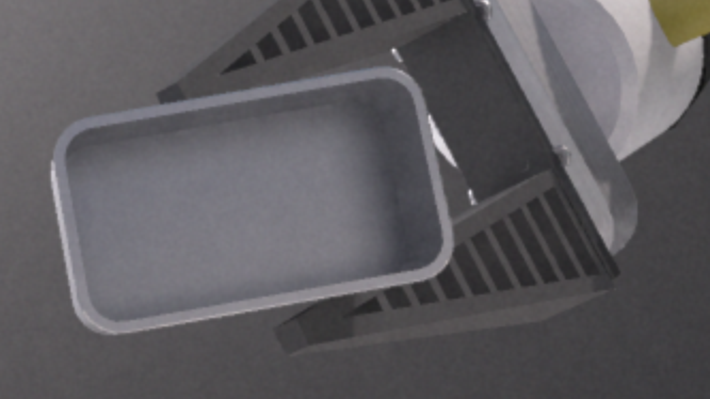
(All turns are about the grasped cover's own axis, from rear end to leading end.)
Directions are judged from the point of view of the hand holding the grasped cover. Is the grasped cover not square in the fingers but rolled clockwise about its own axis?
no
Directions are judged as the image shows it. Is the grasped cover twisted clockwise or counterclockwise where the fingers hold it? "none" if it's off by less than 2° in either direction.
clockwise
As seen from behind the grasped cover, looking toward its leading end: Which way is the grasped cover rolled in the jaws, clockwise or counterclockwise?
counterclockwise
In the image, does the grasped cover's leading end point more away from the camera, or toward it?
toward
